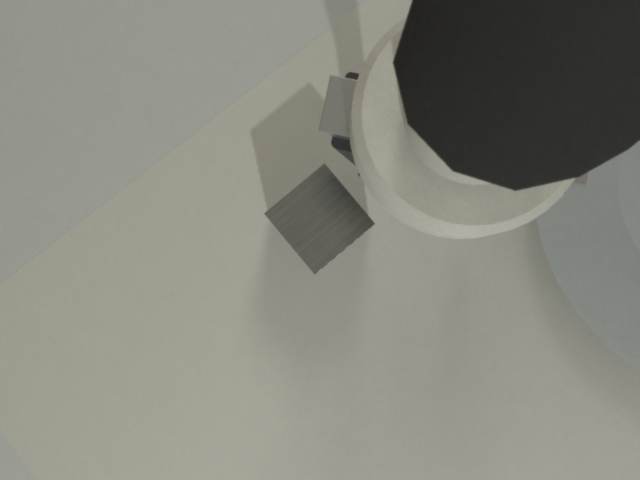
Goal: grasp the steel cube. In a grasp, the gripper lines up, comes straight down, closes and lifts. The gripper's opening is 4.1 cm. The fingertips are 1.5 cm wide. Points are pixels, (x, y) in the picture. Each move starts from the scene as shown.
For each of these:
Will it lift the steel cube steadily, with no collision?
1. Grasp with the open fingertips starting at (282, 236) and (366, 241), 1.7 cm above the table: No.
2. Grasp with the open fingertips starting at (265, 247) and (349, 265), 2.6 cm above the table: No.
